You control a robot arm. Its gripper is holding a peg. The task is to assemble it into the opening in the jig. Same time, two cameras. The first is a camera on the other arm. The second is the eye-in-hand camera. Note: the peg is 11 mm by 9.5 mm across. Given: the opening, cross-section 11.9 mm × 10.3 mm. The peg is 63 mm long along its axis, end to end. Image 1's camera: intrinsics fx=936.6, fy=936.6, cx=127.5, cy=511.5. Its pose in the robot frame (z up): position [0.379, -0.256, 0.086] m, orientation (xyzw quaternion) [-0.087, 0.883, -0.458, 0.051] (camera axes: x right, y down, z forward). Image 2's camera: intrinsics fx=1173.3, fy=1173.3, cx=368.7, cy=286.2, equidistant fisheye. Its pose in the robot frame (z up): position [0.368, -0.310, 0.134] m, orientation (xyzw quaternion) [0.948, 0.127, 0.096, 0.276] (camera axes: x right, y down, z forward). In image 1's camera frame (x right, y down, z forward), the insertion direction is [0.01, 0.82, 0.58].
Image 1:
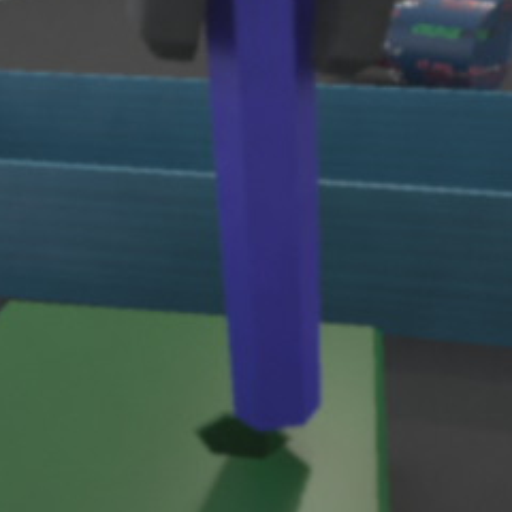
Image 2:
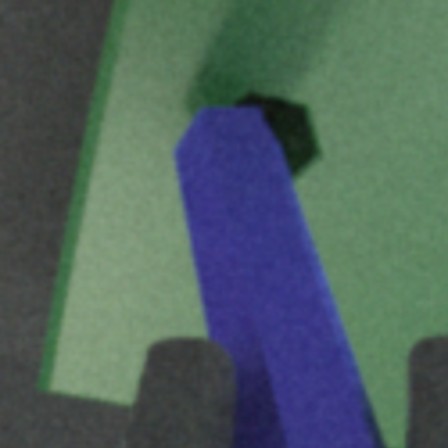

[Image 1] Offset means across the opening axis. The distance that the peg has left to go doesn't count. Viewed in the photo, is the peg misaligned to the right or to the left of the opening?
Right
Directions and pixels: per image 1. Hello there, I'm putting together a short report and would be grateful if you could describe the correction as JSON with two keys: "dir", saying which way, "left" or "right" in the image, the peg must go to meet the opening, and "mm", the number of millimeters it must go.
{"dir": "left", "mm": 4.2}
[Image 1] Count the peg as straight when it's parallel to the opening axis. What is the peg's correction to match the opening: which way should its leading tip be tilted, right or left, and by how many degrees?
Left, 7 degrees
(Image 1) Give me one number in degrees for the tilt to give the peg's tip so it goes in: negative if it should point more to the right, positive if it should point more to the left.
+7°
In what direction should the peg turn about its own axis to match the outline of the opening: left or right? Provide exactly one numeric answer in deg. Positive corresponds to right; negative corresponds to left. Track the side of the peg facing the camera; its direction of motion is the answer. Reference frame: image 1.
-11
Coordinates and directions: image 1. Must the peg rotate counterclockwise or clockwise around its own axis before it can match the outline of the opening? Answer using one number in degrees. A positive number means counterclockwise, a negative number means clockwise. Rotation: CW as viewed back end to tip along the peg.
-11
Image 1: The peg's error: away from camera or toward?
Toward the camera.
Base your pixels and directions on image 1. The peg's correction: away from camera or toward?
Away from the camera.
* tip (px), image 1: [277, 410]
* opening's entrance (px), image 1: [241, 434]
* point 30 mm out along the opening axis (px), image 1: [258, 201]
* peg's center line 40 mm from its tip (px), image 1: [261, 64]
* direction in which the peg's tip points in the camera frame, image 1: [0.13, 0.82, 0.56]
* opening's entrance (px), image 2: [264, 144]
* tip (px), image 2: [226, 149]
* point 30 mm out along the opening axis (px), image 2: [277, 305]
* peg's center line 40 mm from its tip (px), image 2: [297, 405]
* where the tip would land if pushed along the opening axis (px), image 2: [226, 130]
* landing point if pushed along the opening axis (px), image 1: [274, 439]
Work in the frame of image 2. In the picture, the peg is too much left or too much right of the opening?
Too much left
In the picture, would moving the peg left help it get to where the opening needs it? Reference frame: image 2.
No
